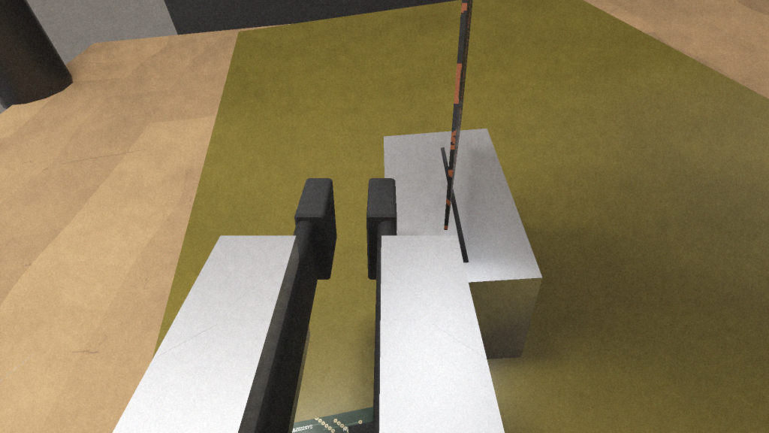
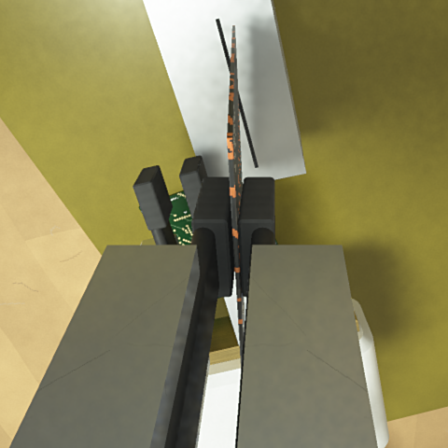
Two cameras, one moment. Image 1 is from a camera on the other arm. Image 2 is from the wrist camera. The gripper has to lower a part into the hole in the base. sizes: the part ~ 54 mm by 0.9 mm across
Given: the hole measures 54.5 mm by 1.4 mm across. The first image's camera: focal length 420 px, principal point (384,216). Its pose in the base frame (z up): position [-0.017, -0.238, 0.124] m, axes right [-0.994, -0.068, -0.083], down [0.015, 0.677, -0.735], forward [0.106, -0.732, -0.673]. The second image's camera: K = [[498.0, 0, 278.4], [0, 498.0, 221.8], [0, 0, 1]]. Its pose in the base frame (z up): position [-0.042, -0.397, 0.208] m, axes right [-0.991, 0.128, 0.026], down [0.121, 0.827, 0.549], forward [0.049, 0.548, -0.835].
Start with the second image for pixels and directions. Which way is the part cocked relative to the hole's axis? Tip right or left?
left
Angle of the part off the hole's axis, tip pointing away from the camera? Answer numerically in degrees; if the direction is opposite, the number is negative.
1
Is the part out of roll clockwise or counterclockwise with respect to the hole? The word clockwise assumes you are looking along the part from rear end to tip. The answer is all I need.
clockwise
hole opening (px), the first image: (452,196)
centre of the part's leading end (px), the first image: (454,166)
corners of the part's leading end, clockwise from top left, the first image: (458,122), (461,122), (448,226), (444,226)
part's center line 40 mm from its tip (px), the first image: (466,22)
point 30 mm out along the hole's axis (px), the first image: (455,108)
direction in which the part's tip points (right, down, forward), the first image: [0.04, 0.74, 0.67]
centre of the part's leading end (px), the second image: (237,111)
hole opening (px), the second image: (238,99)
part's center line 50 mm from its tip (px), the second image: (237,182)
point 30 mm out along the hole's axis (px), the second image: (234,134)
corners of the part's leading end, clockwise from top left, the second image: (232,30), (235,29), (242,180), (239,180)
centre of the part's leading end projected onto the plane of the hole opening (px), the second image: (239,99)
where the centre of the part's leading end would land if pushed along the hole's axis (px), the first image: (453,196)
